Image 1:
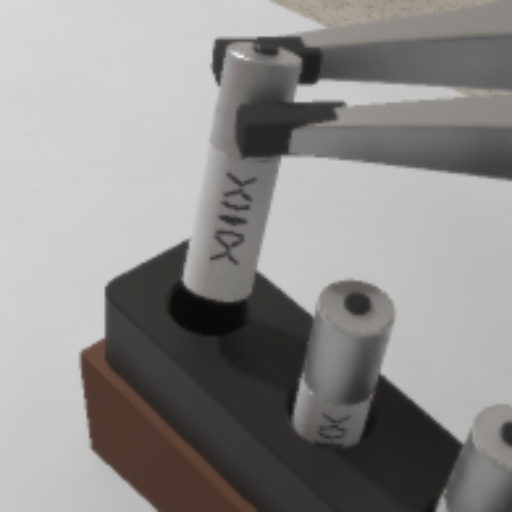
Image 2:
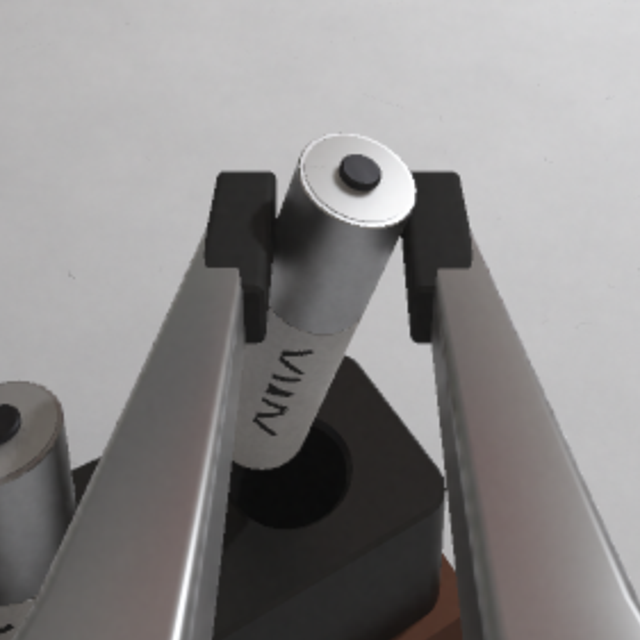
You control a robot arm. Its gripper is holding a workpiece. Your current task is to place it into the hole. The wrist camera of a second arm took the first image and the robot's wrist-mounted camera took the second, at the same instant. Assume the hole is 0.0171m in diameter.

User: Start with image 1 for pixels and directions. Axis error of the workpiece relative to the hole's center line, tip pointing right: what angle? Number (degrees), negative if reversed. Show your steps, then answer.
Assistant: Tip at (216, 285)
50 mm back along its center line: (265, 52)
If it were straight, that would be at (238, 83)
The difference has a component of 24.4 px right
At about 5.56 px/mm, that's 24.4 / 5.56 = 4.4 mm
Its back end leans asin(4.4 / 50) = 5° that way, so its tip points left
Answer: -5
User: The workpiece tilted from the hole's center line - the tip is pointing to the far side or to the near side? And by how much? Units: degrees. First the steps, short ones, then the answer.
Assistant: If it were straight, the workpiece would be seen about 46° from end-on
It's seen about 64° from end-on
Its back end leans 64 - 46 = 18° to the far side, so its tip points to the near side
Answer: 18° to the near side
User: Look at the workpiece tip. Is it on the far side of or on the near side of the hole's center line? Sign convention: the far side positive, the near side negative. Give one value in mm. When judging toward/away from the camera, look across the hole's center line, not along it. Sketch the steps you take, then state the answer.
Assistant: Image 1: tip at (216, 285), hole at (209, 304)
Image 2: tip at (257, 419), hole at (288, 468)
Let g be the gap along the axis, d the offset away from image 1's camera, and s the offset to the right in image 1
s ≈ 1.1 mm
In image 1 it looks 3.9 mm out along the axis: 0.7 g + 0.71 d = 3.9
In image 2 it looks -4.2 mm across the axis (right is positive): 0.95 d - 0.33 s = -4.2
Solving: g = 9.7 mm, d = -4.0 mm
Answer: -4.0
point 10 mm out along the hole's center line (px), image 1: (212, 270)
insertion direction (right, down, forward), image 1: [-0.05, 0.63, 0.78]
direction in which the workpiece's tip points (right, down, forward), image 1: [-0.17, 0.82, 0.54]
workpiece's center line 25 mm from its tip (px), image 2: (302, 310)
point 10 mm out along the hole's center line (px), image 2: (286, 417)
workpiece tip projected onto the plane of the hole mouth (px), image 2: (259, 468)
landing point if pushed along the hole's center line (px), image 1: (213, 318)
